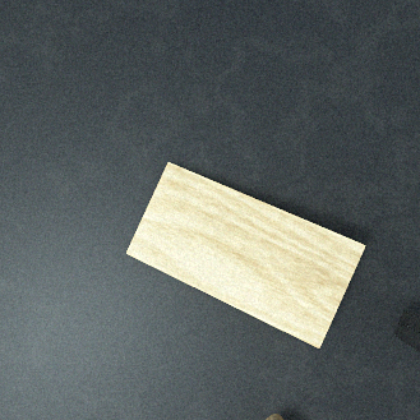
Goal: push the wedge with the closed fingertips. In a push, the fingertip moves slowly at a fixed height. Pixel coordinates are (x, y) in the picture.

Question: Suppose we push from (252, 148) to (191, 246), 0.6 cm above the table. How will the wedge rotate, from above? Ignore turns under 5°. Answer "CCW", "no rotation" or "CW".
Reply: CCW
